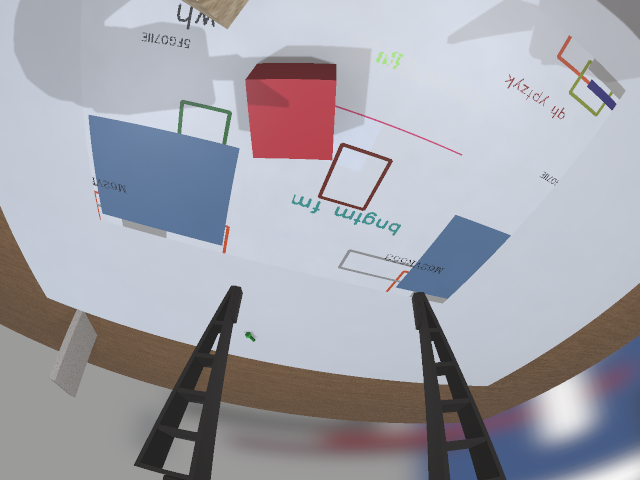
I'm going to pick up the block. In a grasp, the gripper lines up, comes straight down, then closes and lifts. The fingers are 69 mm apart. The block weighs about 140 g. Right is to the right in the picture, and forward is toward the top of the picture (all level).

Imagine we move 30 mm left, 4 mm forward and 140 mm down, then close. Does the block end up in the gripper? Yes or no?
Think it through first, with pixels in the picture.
Open fingertips: (243, 121) and (339, 121)
Their height above the table: 37 mm
Way in: clear.
The fingers overlap it by 3 mm from their tips.
Width at the pads: 59 mm
Once gripped, the pads press on it head-on.
Weight: about 140 g
Center of mass: (294, 109), 2 mm horizontally from the middle of where it's gripped
The pads can hold that.
Answer: Yes
